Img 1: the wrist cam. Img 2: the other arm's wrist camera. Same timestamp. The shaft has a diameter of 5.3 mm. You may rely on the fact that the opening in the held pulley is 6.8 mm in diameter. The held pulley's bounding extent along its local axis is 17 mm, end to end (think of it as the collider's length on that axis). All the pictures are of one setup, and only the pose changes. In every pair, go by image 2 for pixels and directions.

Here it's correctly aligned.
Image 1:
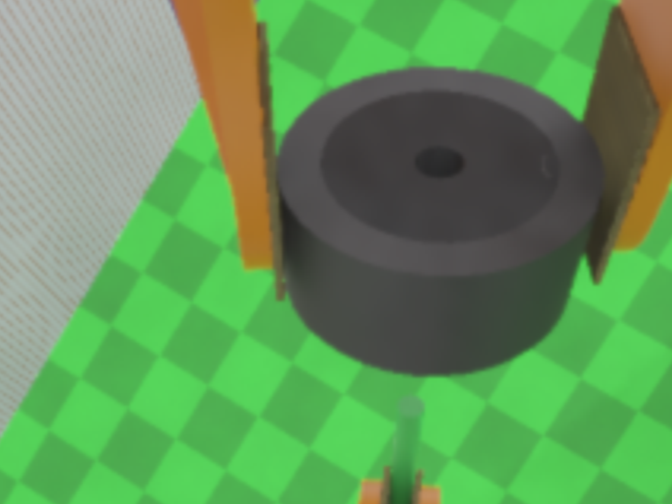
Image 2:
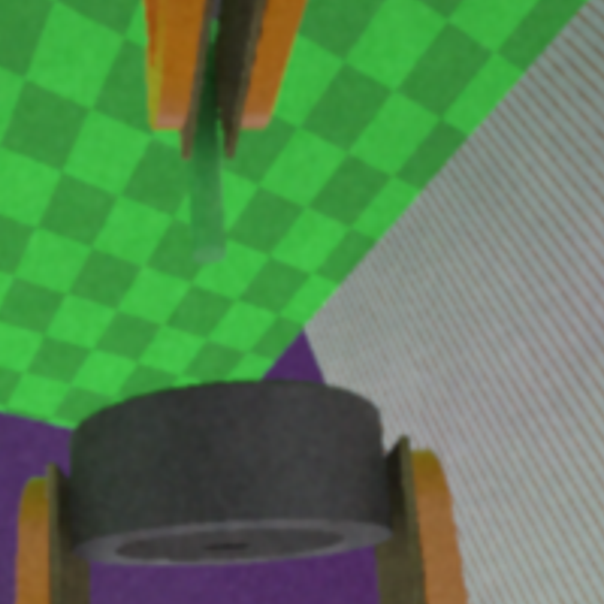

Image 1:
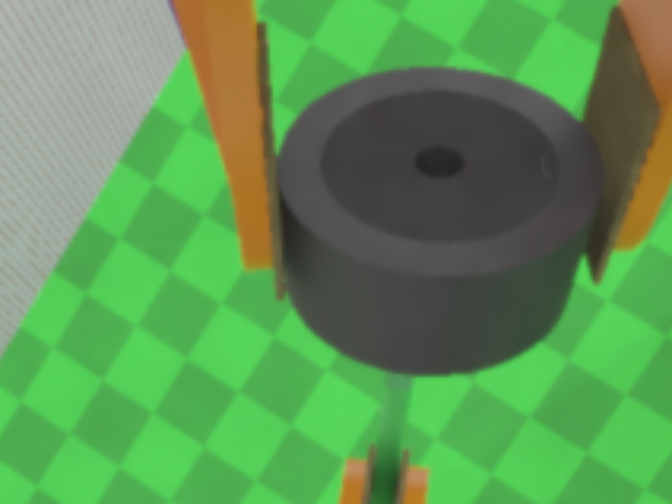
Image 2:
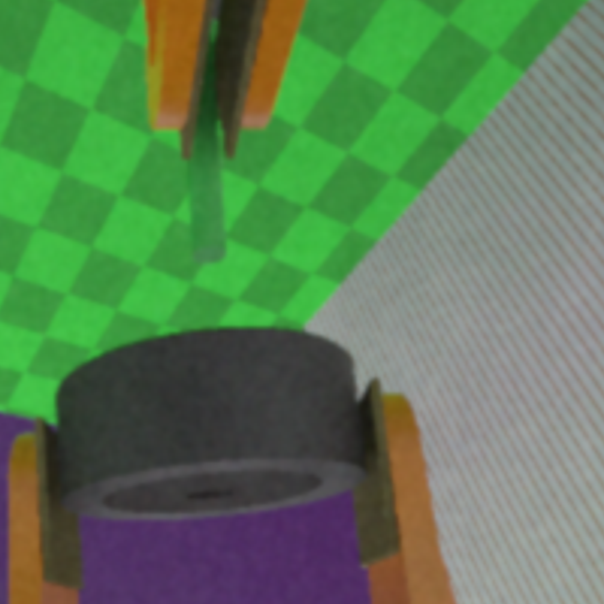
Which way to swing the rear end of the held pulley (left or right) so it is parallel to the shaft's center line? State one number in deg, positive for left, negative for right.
+2
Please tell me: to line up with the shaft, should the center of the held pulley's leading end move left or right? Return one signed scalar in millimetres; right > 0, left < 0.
+2.5
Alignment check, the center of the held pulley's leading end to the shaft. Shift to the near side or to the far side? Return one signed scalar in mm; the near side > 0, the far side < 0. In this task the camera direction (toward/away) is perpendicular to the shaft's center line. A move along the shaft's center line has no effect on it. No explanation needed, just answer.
+2.5

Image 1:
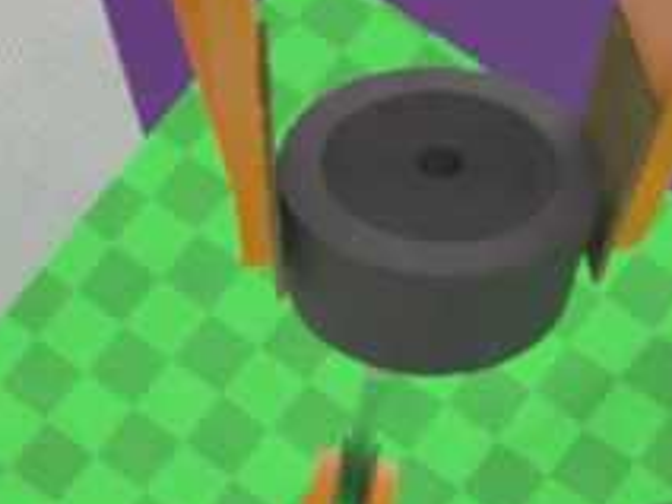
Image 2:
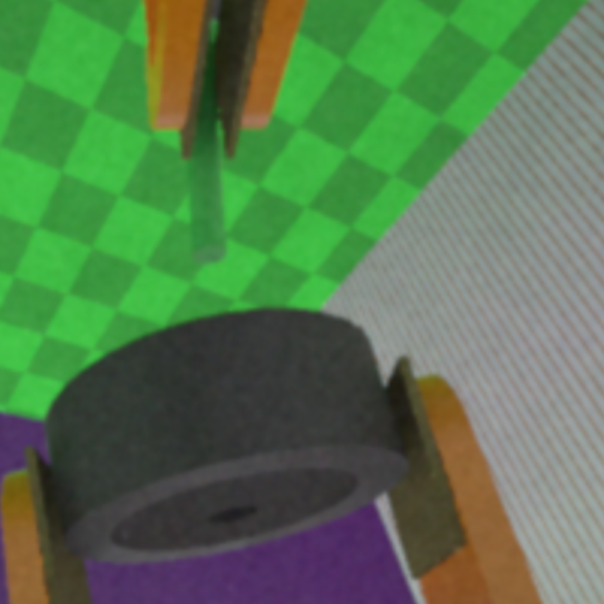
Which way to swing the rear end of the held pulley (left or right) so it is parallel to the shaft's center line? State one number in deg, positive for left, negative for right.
+9
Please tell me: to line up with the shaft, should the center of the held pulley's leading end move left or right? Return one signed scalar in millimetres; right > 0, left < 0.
+2.0
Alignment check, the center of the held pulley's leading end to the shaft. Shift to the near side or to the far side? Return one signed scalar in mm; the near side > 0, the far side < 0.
-8.2
